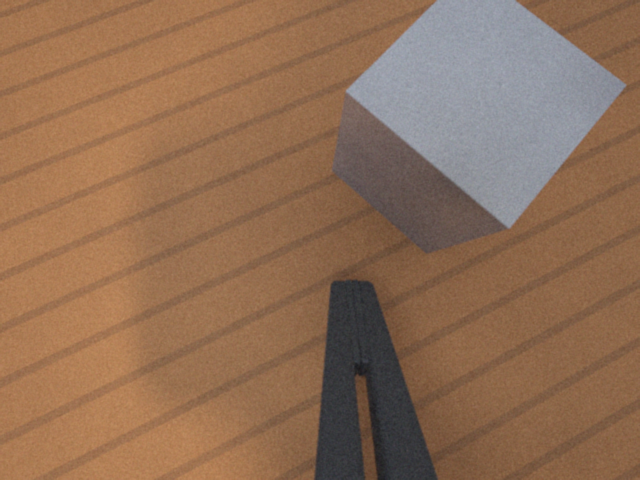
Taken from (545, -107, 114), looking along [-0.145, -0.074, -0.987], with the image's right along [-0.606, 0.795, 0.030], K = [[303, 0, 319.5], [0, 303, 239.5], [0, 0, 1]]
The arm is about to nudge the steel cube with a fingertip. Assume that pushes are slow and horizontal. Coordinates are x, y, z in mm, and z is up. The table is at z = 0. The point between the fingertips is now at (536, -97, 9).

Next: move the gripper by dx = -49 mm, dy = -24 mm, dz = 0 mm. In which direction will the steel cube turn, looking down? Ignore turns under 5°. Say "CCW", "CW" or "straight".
CW
